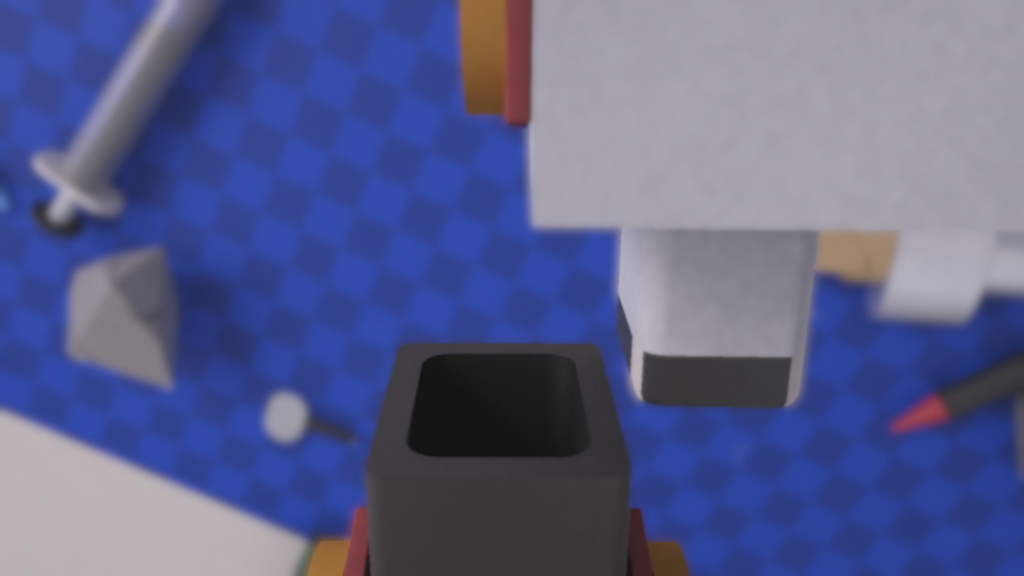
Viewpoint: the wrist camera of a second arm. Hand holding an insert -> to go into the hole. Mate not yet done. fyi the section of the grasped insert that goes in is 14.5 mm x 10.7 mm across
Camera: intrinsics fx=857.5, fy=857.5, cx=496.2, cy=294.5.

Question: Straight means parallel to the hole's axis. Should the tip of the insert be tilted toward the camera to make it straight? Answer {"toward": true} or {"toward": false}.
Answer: {"toward": false}
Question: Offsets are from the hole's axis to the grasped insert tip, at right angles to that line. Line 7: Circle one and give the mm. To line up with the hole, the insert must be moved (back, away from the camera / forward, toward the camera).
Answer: Forward, toward the camera, 6.4 mm
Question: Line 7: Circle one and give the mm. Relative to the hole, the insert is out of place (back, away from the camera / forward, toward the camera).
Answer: Back, away from the camera, 6.4 mm
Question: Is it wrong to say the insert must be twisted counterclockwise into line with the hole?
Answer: No
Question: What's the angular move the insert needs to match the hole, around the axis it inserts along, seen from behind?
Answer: 2 degrees counterclockwise
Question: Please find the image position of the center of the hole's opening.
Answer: (498, 399)
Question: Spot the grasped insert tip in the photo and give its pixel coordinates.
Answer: (698, 365)
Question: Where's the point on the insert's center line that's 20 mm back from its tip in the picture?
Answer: (722, 76)
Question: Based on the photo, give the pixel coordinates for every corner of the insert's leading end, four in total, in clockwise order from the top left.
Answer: (617, 330), (746, 332), (800, 409), (639, 406)
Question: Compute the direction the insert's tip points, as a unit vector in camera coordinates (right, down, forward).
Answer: [0.00, 0.95, 0.31]
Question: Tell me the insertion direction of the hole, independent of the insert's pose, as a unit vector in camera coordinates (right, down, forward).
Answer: [0.00, 0.94, 0.34]
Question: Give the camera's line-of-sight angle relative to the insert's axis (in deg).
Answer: 68 degrees
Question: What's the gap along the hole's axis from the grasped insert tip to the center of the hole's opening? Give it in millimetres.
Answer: 0.3 mm
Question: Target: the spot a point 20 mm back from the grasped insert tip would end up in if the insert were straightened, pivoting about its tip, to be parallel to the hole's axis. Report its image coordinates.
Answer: (724, 77)
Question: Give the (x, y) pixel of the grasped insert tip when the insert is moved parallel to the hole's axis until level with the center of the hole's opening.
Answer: (698, 370)
